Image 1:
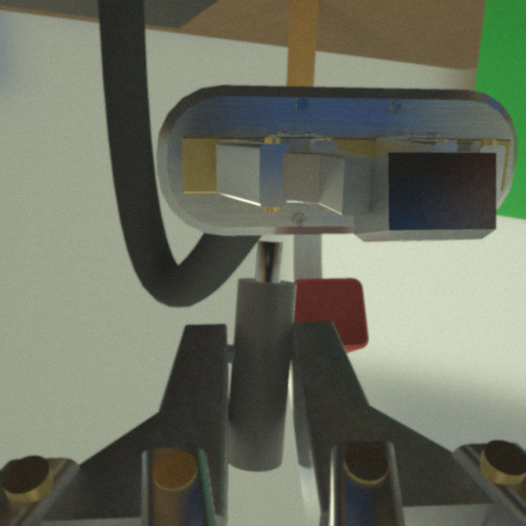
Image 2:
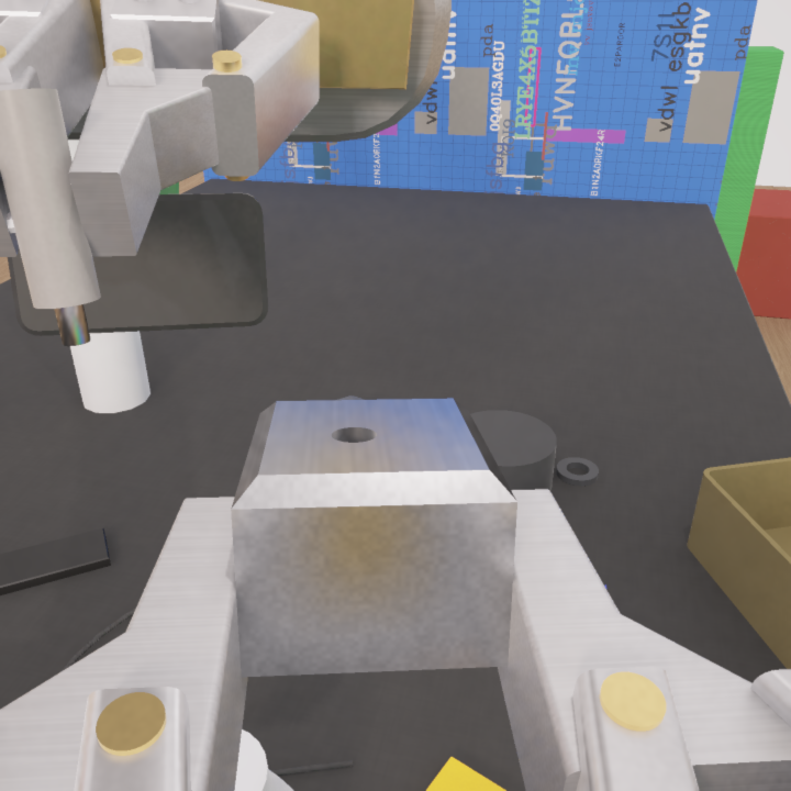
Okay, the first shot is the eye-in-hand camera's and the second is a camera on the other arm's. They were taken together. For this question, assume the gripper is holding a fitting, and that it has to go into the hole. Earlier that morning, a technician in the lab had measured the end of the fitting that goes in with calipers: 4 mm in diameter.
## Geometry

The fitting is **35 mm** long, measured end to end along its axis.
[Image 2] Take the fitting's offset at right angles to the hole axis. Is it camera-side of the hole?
No.

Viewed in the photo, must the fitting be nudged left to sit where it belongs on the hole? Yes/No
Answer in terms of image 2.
No

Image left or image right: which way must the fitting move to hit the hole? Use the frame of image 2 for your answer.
Image right

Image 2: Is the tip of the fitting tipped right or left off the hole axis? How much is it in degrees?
Right, 5°

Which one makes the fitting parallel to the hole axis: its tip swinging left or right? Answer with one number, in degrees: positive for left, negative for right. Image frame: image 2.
5

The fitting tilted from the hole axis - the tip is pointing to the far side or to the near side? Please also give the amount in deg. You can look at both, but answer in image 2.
Far side, 1°

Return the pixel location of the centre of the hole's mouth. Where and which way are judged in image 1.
x=410, y=241

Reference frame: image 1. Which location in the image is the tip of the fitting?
x=270, y=241

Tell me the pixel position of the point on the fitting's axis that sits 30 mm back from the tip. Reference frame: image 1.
x=255, y=429

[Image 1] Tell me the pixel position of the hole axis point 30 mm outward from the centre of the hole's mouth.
x=411, y=362

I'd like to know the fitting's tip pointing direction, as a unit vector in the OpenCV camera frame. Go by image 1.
[0.07, -1.00, -0.06]

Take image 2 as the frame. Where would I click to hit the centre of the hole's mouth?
x=354, y=434

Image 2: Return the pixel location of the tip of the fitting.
x=77, y=342

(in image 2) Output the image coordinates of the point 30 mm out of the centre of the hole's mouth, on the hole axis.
x=350, y=114

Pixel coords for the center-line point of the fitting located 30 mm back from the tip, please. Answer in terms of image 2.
x=28, y=128

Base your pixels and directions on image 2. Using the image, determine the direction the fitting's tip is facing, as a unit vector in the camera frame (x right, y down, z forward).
[0.08, 0.94, 0.34]

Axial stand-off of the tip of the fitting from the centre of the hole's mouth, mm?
0 mm

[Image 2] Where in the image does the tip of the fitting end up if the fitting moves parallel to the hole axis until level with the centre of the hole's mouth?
x=77, y=344

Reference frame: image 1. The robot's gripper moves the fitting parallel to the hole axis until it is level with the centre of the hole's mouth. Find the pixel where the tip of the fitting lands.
x=270, y=239
